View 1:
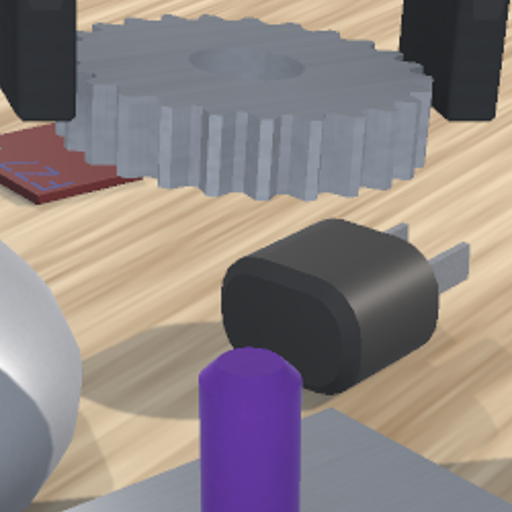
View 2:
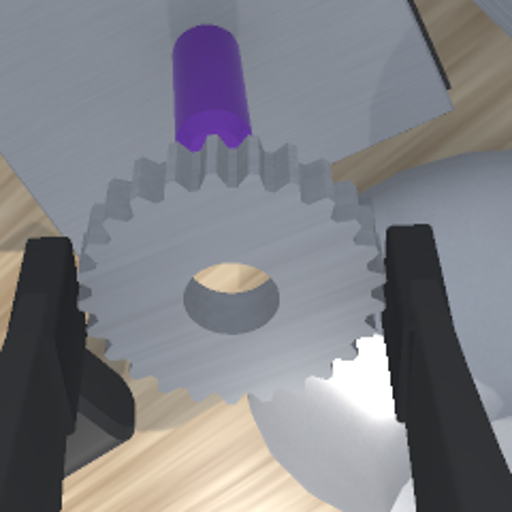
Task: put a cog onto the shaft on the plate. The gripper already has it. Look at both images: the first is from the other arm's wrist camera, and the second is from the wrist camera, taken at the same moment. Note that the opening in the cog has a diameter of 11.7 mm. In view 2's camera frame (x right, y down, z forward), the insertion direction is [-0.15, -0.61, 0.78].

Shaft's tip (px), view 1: [250, 362]
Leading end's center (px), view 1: [242, 139]
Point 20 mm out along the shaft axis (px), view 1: [249, 186]
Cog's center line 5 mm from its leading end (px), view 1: [245, 90]
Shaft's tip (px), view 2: [215, 150]
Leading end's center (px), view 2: [231, 258]
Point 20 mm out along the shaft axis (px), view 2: [223, 234]
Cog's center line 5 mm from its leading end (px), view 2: [231, 285]
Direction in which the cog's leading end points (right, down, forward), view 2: [-0.08, -0.64, 0.77]
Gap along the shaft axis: 0.0250 m
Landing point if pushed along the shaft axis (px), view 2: [219, 150]
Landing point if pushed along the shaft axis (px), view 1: [243, 362]

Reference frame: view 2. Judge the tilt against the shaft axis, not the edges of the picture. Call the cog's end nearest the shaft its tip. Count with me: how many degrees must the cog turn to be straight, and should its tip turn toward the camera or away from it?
2 degrees, away from the camera.

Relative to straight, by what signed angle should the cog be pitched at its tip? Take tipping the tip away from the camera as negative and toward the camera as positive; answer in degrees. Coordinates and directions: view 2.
-2°

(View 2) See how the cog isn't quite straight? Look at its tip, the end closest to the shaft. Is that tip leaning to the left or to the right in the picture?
Right

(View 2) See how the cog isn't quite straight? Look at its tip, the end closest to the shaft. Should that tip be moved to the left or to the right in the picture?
Left

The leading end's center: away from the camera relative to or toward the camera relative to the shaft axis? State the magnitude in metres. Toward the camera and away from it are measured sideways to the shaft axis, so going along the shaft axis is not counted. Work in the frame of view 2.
Away, 0.0001 m
